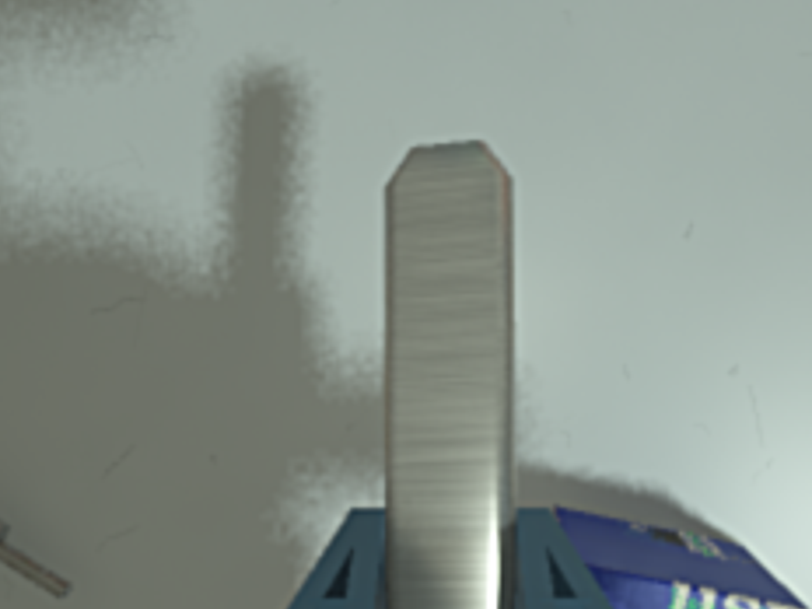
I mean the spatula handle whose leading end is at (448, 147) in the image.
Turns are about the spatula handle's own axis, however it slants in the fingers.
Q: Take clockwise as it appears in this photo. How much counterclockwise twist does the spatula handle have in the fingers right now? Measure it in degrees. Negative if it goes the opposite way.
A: 14

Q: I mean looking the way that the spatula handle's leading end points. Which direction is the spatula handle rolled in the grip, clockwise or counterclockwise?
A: Counterclockwise
